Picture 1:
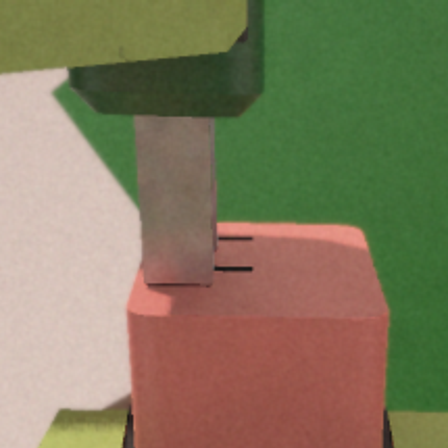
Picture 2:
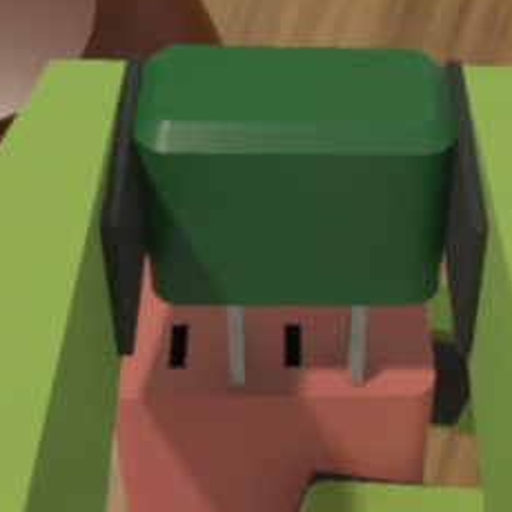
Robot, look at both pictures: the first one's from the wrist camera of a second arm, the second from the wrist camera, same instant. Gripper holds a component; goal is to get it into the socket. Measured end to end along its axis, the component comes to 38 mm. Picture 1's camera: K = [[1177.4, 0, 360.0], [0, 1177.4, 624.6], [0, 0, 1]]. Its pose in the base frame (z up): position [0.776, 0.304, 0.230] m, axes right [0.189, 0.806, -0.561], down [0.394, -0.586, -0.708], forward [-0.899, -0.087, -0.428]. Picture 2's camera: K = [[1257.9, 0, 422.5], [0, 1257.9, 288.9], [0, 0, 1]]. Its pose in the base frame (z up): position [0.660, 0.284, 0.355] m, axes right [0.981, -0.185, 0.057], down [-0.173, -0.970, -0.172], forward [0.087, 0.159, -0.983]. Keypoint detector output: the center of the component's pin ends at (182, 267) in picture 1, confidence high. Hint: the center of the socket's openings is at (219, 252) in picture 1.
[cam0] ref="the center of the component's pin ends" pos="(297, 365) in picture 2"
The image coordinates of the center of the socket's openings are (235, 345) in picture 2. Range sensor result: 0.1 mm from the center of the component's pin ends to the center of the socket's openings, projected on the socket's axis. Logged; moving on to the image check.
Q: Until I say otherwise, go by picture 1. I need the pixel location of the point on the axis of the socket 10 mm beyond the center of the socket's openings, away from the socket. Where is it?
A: (217, 147)
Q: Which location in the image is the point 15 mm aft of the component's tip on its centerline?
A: (176, 98)
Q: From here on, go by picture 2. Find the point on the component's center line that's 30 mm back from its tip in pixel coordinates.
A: (296, 150)
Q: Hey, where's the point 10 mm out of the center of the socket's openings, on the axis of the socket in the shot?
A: (232, 280)
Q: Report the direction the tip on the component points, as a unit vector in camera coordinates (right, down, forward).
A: [-0.07, 0.72, 0.69]
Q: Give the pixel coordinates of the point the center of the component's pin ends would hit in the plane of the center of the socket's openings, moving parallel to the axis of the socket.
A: (297, 366)
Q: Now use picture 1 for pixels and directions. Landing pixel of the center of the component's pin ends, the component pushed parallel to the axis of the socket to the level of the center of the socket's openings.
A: (182, 269)
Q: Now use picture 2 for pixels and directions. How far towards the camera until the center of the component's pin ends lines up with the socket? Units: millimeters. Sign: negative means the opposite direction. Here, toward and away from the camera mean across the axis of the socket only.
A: -3.6
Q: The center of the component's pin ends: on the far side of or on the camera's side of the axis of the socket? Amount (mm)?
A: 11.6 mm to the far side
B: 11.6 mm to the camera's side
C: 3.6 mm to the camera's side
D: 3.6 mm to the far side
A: C
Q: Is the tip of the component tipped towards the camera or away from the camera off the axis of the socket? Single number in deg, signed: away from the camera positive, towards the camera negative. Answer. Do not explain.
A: 0
